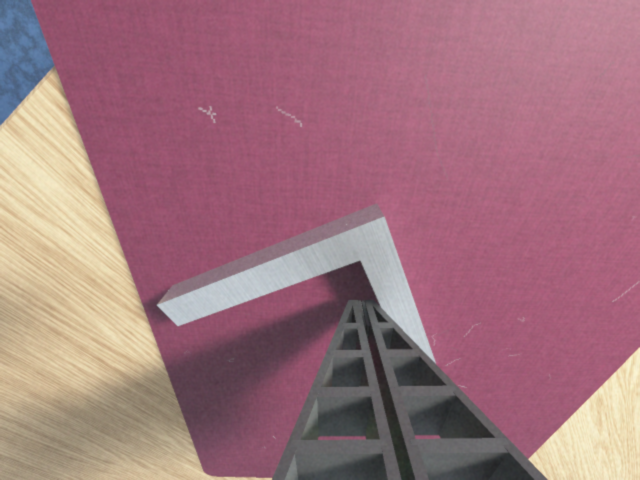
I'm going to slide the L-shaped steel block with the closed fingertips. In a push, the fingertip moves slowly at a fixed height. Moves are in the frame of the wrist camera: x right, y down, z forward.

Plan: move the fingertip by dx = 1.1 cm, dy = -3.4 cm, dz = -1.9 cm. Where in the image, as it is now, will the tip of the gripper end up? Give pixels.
(392, 240)

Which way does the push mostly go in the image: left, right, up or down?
up

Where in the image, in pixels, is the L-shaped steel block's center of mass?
(340, 296)

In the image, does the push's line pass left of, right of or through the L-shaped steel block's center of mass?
Right of it

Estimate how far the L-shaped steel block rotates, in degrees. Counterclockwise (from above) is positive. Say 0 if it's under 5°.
21
